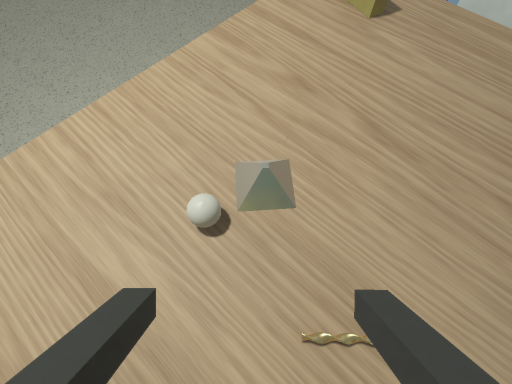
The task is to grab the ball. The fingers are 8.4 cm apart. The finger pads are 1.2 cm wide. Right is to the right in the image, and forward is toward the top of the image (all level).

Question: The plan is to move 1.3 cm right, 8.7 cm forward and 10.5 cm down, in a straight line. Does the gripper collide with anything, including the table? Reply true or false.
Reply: true

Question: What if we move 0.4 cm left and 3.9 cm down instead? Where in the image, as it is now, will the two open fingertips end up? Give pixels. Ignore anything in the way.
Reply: [170, 311] and [325, 312]

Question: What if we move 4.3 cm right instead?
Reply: [256, 301] and [453, 302]

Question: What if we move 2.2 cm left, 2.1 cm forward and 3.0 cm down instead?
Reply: [138, 268] and [291, 269]

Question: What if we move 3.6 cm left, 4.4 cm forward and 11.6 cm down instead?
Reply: [162, 265] and [261, 265]

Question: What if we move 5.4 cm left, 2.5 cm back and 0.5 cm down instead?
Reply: [15, 370] and [225, 371]

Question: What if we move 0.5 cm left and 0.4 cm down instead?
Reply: [147, 302] and [339, 303]

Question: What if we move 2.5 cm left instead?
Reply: [97, 301] and [294, 302]

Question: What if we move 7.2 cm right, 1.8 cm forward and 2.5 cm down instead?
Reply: [310, 272] and [468, 274]
